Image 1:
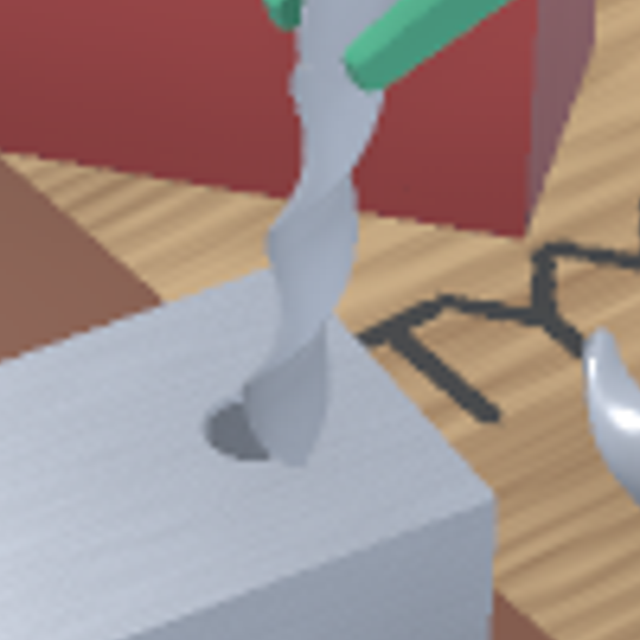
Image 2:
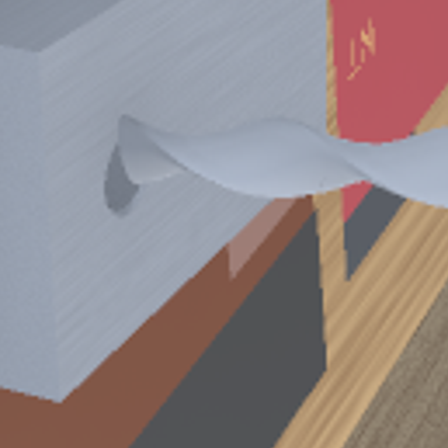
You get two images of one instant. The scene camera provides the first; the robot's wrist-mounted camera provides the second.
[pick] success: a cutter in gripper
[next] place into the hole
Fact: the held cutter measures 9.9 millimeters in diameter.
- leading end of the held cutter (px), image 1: (277, 437)
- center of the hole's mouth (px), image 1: (252, 426)
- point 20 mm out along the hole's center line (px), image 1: (254, 289)
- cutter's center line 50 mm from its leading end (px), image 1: (330, 126)
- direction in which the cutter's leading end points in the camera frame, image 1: [-0.07, 0.62, 0.78]
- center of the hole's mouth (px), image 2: (129, 172)
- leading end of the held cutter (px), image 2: (130, 149)
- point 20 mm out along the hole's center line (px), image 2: (271, 202)
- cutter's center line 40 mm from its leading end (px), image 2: (420, 164)
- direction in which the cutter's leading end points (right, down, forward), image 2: [-0.94, -0.02, 0.35]
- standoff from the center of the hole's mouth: 1.0 mm
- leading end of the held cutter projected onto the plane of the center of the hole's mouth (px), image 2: (123, 148)
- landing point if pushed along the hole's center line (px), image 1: (277, 443)
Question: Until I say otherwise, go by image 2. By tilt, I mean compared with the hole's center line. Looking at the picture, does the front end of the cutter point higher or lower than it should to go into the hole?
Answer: lower
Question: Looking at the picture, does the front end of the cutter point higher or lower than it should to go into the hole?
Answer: lower
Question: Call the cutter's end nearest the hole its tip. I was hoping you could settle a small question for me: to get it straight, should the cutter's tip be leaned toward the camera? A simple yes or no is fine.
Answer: Yes
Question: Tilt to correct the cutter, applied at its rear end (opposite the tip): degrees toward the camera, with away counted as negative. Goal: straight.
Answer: -6°
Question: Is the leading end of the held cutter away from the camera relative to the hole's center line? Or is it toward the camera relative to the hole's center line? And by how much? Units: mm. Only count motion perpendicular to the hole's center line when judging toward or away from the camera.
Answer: toward, 2.8 mm
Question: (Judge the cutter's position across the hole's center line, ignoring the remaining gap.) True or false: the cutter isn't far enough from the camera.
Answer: True
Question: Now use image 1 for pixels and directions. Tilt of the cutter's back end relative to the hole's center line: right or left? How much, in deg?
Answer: right, 6°
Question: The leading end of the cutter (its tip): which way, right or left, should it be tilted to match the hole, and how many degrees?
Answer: Right, 6°
